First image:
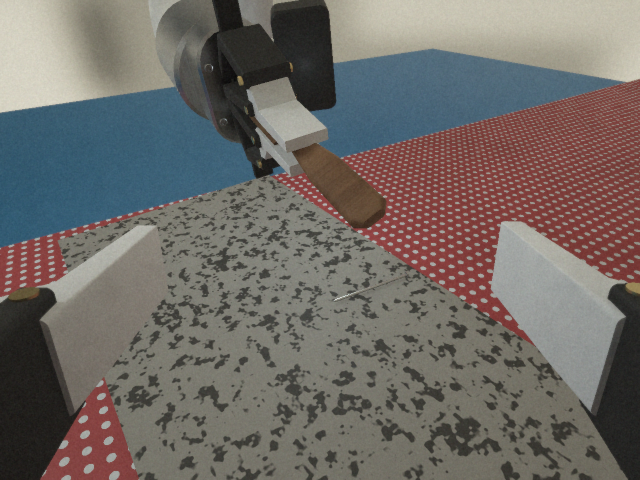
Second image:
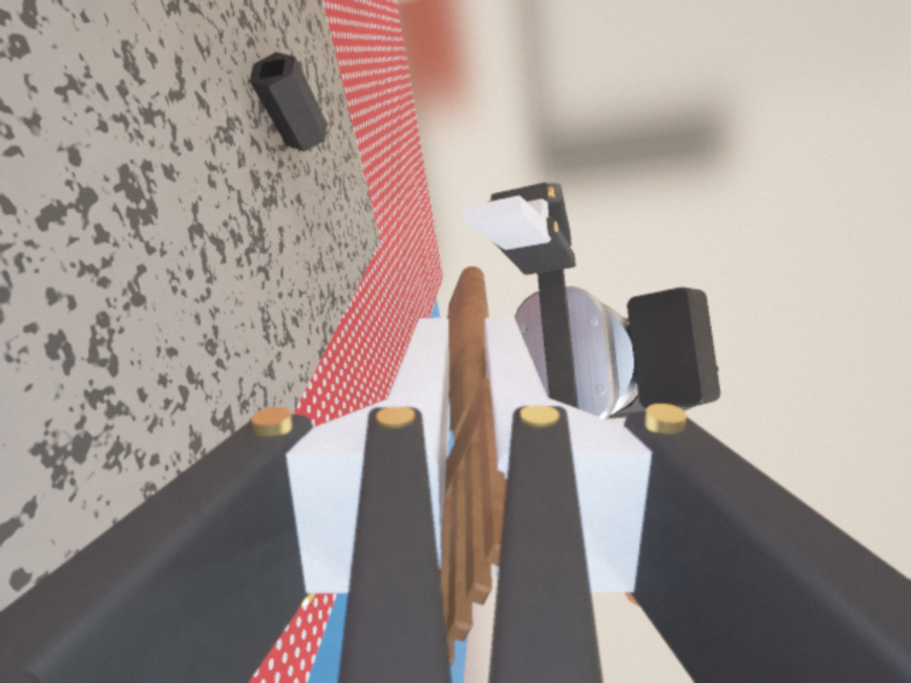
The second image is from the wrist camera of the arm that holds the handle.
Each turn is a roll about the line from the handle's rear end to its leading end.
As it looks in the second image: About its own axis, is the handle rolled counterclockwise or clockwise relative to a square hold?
clockwise
